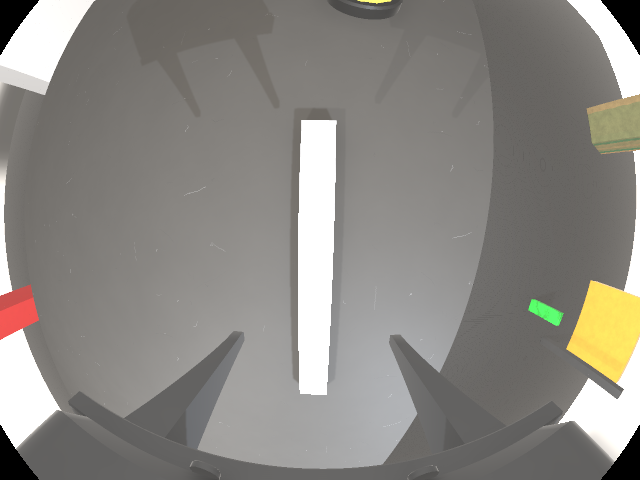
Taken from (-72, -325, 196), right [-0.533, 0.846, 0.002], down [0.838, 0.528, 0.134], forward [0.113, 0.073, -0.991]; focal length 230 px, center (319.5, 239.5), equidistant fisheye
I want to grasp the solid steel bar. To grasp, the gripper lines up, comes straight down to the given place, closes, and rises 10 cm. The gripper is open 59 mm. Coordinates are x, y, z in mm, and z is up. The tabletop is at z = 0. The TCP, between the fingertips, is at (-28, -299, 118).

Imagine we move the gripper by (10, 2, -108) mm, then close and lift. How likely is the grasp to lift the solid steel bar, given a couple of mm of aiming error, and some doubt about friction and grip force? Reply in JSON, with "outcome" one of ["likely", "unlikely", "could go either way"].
{"outcome": "likely"}

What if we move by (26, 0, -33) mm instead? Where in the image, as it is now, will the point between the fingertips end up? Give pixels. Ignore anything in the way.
(293, 340)

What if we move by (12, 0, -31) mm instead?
(305, 325)

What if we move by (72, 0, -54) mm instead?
(265, 367)

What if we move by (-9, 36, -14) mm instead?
(391, 341)
